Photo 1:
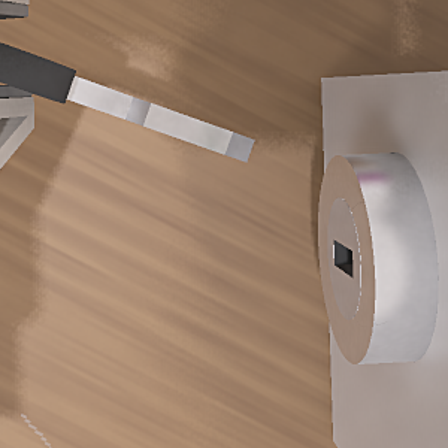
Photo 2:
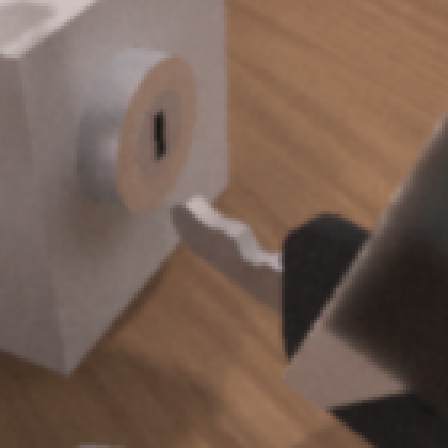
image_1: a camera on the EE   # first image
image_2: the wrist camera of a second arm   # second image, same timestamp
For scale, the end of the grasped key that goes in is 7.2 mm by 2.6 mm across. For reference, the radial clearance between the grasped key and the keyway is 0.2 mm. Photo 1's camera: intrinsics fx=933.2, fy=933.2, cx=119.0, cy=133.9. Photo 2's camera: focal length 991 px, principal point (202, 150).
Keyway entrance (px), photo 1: (343, 258)
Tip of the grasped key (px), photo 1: (248, 150)
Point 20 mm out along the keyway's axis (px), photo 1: (160, 267)
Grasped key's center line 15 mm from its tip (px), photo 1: (120, 105)
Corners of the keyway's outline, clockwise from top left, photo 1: (333, 239), (352, 250), (353, 278), (334, 265)
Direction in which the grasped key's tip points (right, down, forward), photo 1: [0.94, 0.33, 0.07]
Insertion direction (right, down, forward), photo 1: [1.00, -0.04, 0.03]
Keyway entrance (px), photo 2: (159, 135)
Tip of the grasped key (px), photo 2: (178, 211)
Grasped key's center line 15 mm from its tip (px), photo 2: (258, 266)
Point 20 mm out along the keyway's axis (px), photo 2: (291, 170)
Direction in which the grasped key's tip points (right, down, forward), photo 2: [-0.64, -0.39, 0.66]
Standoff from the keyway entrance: 0.010 m
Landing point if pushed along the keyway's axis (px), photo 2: (114, 192)
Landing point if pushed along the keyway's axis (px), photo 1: (335, 146)

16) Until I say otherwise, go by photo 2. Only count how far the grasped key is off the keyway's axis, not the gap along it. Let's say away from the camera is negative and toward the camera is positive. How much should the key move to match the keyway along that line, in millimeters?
-8 mm

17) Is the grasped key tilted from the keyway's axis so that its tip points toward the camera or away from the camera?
Away

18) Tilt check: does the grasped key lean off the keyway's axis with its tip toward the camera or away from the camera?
Away

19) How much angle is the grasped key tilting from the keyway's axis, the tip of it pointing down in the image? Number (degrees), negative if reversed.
-12.7

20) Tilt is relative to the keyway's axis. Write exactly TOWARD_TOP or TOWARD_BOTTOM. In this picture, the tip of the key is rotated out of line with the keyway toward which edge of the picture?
TOWARD_TOP

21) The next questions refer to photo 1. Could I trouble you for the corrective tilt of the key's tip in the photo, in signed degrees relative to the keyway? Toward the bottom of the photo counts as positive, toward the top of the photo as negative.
-21.6°

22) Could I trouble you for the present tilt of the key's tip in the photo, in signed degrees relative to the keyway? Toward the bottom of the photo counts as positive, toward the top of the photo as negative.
+21.6°
